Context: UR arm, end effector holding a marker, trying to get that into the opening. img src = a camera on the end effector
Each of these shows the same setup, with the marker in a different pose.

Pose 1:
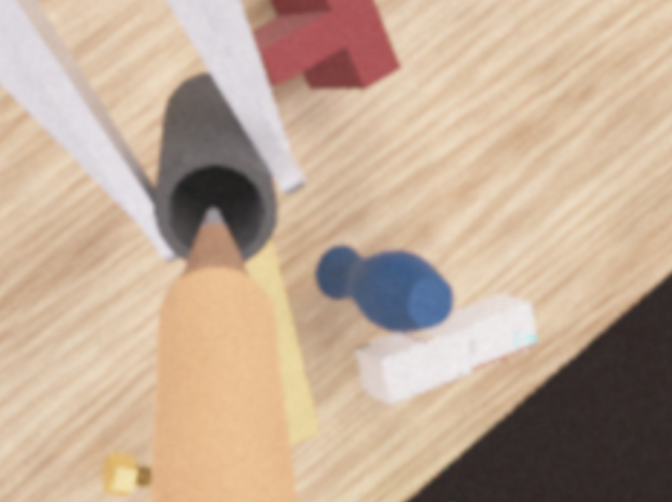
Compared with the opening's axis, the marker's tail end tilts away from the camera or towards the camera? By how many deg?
5.0° away
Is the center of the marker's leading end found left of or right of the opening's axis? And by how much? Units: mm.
0.6 mm left
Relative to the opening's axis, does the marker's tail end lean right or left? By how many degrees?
0.4° right
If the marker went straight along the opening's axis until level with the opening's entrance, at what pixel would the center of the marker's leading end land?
(212, 172)
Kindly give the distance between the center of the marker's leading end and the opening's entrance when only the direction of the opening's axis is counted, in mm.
23.2

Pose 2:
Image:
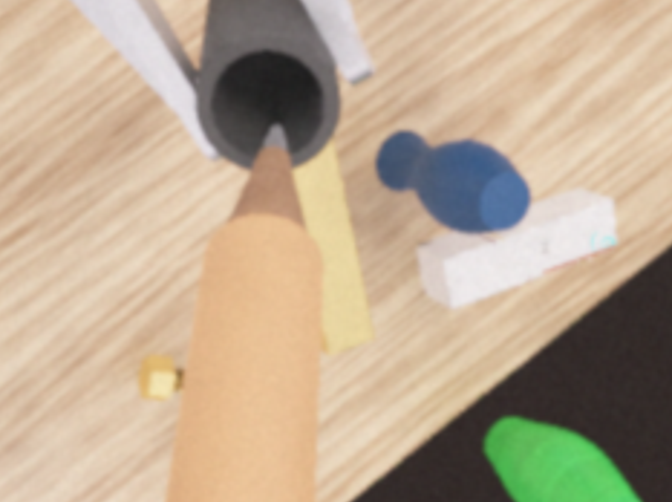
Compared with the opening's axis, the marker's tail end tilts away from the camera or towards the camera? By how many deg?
7.9° away
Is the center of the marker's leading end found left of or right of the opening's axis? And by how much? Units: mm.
1.4 mm right
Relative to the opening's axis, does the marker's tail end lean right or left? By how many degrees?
3.3° left
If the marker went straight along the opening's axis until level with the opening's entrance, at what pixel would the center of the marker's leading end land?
(276, 126)
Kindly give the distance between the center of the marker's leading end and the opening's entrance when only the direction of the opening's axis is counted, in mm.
1.7
